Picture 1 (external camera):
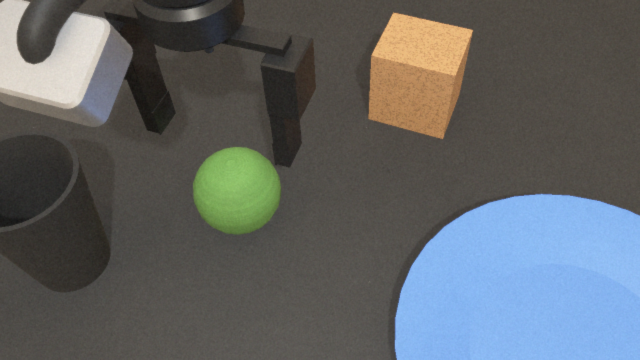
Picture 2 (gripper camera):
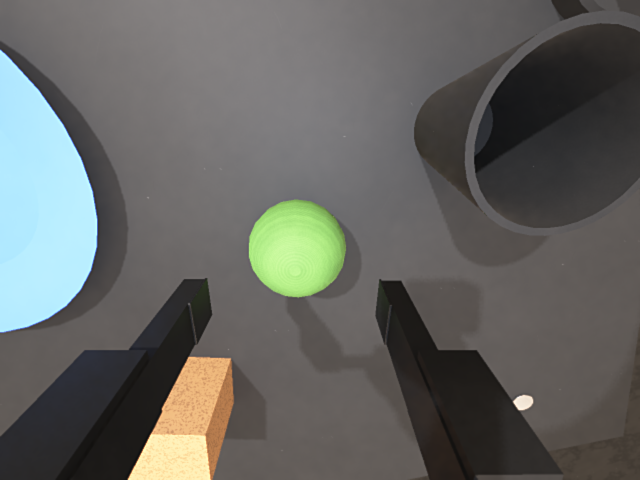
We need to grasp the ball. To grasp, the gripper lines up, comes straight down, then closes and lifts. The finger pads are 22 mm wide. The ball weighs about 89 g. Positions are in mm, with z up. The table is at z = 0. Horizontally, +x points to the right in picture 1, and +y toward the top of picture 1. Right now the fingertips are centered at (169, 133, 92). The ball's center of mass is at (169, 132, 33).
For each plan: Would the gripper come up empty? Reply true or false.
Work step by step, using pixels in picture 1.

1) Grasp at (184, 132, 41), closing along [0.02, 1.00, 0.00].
Open fingertips: (250, 231) and (260, 140)
Their height above the table: 41 mm
Way in: clear.
The fingers overlap it by 25 mm from their tips.
Width at the pads: 61 mm
Once gripped, the pads press on it about 15° from head-on.
Weight: about 89 g
Center of mass: (237, 190), 15 mm horizontally from the middle of where it's gripped
The pads can hold that.
Answer: false
